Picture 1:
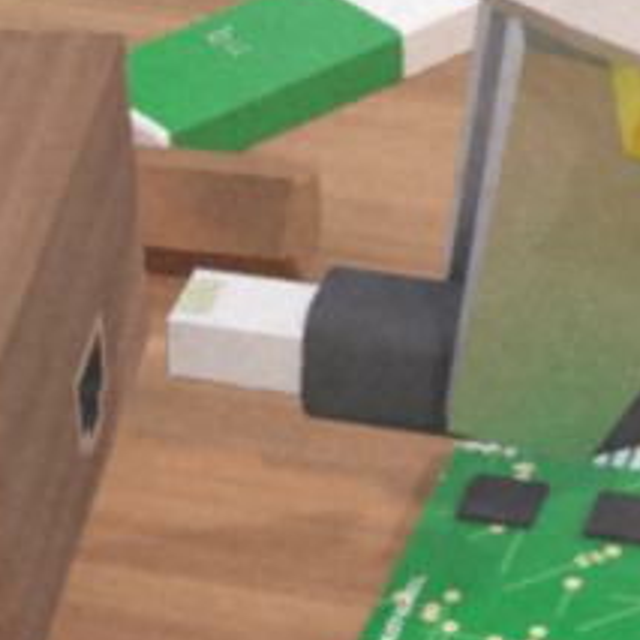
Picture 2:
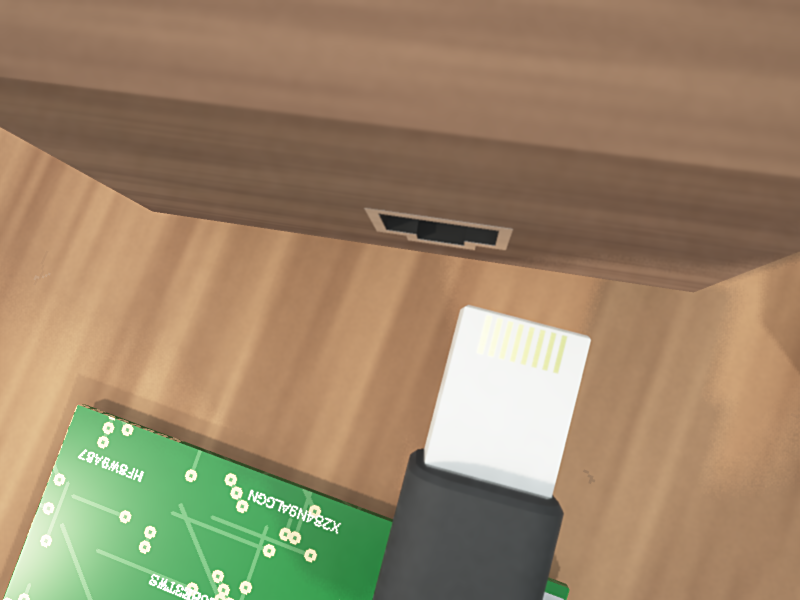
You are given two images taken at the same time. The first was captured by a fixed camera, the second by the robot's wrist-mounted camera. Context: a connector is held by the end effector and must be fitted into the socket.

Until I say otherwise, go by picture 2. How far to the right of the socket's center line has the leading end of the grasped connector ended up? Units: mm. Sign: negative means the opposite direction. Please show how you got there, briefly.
Tip at [522, 321], socket at [439, 230]
Gap along the axis ≈ 8.1 mm
Pushed straight in, it lands at [534, 238]
Its miss has a component of 95.6 px to the right
Scale that way ≈ 10.12 px/mm
Offset = 95.6 / 10.12 = 9.4 mm
=> 9.4
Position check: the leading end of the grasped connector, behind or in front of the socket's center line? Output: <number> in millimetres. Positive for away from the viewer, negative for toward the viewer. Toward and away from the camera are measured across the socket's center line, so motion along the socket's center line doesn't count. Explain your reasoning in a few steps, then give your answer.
Picture 2: tip at [522, 321], socket at [439, 230]
Picture 1: tip at [180, 321], socket at [90, 383]
Let g be the gap along the axis, d the offset away from picture 2's camera, and s the offset to the right in picture 2
s ≈ 9.4 mm
In picture 2 it looks 7.3 mm out along the axis: 0.97 g + 0.23 d - 0.02 s = 7.3
In picture 1 it looks -7.1 mm across the axis (down is positive): 0.83 d - 0.56 s = -7.1
Solving: g = 8.2 mm, d = -2.2 mm
=> -2.2
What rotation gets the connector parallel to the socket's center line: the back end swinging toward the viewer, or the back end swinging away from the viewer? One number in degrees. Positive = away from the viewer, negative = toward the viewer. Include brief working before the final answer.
If it were straight, the connector would be seen about 84° from end-on
It's seen about 87° from end-on
Its back end leans 87 - 84 = 3° away from the viewer, so its tip points toward the viewer
=> -3
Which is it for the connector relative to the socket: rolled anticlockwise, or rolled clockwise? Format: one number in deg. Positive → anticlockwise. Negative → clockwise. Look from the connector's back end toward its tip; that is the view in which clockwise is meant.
-5
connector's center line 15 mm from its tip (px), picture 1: [317, 340]
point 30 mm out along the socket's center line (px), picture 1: [371, 395]
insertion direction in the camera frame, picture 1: [-0.98, -0.05, 0.19]
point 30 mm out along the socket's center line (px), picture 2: [388, 529]
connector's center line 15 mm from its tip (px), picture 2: [483, 474]
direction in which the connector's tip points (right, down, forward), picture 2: [0.25, -0.97, 0.04]
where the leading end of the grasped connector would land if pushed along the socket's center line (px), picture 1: [105, 318]
